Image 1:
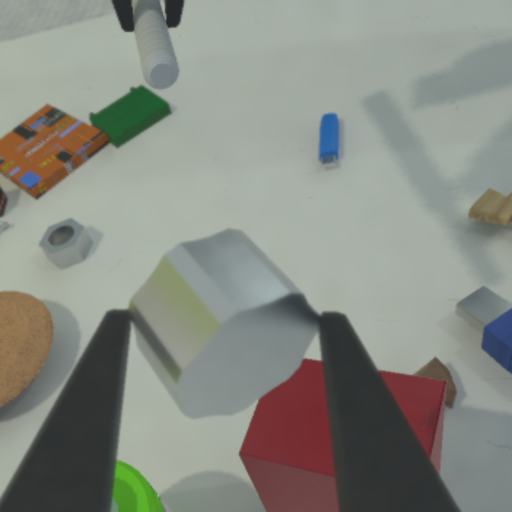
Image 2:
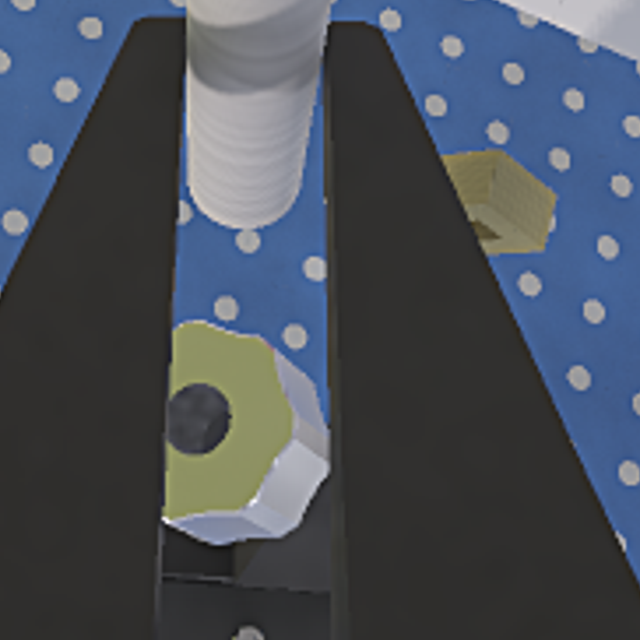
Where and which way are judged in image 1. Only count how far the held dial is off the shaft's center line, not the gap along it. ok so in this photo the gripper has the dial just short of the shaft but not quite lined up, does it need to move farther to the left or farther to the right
farther to the right
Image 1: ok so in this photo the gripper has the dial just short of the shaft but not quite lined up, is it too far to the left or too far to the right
too far to the left
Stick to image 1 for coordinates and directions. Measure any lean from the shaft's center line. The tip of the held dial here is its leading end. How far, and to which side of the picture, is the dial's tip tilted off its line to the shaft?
21° to the left
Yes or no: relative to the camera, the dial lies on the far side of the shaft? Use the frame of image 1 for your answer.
No
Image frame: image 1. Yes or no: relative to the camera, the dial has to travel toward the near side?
No
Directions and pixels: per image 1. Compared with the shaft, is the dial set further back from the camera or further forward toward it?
Further forward
